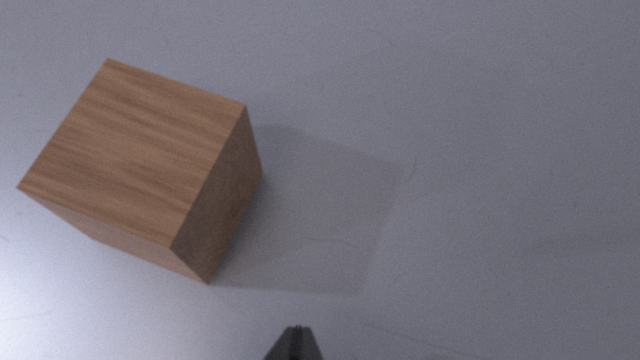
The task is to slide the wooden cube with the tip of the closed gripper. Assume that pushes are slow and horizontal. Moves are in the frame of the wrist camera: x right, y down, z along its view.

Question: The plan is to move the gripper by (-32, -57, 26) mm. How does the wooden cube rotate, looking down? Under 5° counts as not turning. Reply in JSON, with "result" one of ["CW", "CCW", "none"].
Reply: {"result": "CCW"}
